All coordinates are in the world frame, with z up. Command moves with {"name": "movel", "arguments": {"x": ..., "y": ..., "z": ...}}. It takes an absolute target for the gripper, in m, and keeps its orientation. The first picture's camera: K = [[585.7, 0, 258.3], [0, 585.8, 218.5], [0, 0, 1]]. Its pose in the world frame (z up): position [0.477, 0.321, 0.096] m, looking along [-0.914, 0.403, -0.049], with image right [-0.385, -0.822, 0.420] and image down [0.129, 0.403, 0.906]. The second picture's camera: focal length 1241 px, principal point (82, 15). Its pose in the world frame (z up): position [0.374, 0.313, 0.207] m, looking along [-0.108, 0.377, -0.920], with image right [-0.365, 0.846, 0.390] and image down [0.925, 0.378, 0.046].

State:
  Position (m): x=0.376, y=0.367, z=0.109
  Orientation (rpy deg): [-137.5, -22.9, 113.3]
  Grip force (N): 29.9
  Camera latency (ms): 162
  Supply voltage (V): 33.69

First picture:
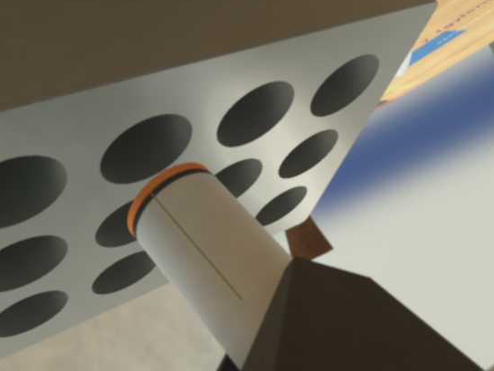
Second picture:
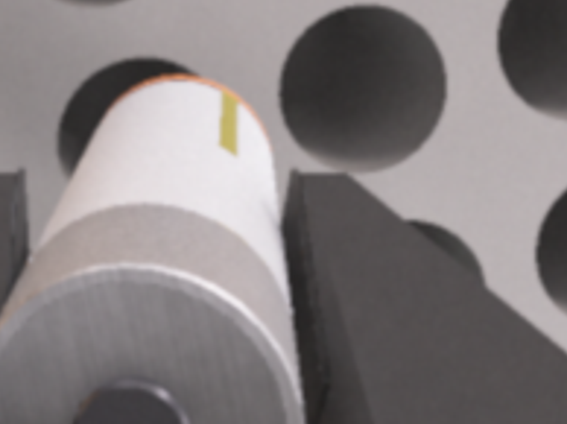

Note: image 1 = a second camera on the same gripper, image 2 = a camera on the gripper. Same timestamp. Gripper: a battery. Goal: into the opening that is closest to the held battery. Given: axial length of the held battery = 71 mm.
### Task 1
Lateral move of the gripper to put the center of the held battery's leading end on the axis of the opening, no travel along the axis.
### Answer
{"name": "movel", "arguments": {"x": 0.377, "y": 0.364, "z": 0.108}}
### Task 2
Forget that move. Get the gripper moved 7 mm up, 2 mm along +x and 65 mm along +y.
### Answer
{"name": "movel", "arguments": {"x": 0.378, "y": 0.432, "z": 0.116}}
